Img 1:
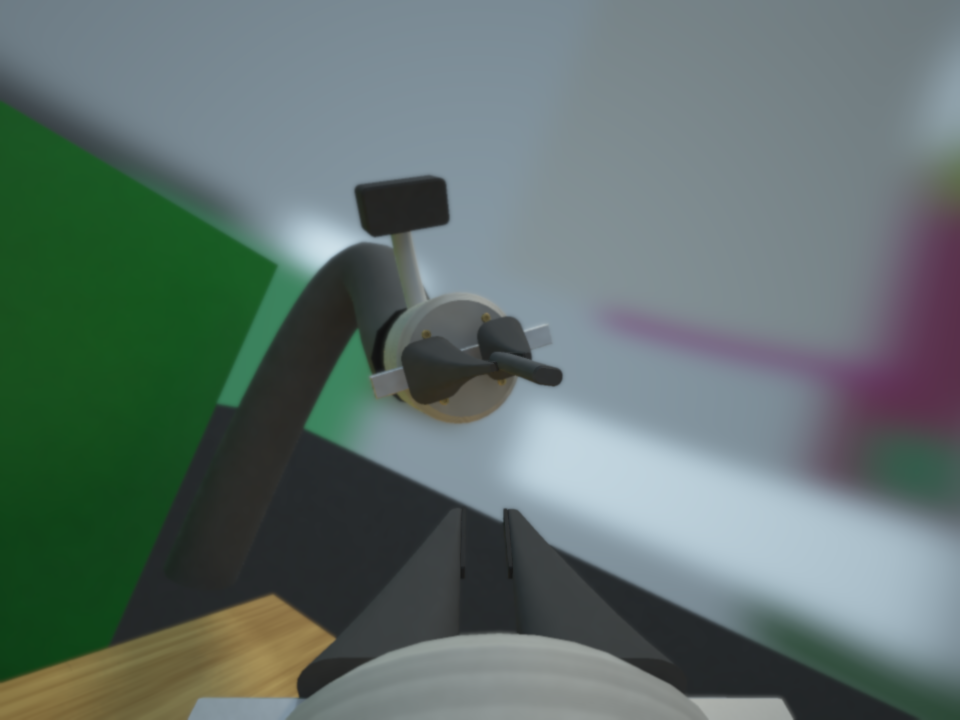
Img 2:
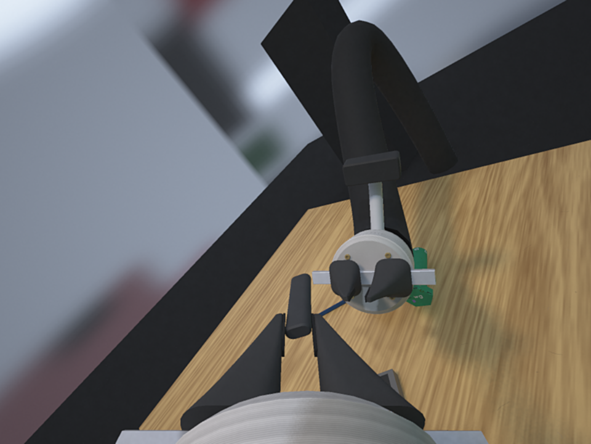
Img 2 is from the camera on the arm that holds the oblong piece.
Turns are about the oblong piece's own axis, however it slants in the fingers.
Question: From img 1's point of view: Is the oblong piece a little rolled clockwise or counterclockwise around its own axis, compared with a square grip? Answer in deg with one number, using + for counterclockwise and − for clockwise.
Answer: -24
